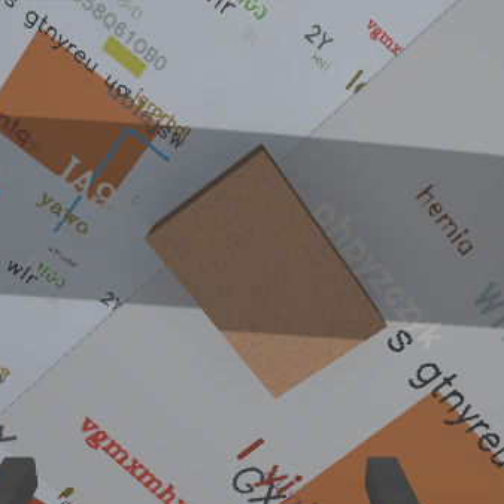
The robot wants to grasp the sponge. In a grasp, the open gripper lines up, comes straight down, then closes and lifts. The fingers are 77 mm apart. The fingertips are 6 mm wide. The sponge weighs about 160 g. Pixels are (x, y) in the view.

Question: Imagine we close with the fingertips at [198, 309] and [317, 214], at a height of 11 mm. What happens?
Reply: It's held firmly, and lifts cleanly.
